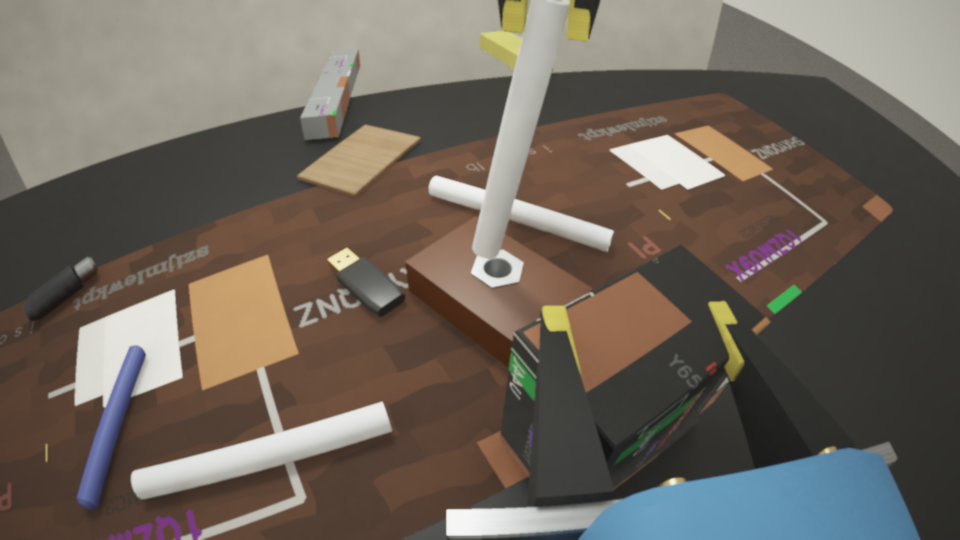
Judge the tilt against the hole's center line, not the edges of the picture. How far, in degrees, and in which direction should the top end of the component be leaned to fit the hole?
9° to the left

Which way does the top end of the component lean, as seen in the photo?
Right

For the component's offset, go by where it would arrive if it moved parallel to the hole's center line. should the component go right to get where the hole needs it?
yes

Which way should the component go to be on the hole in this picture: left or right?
right
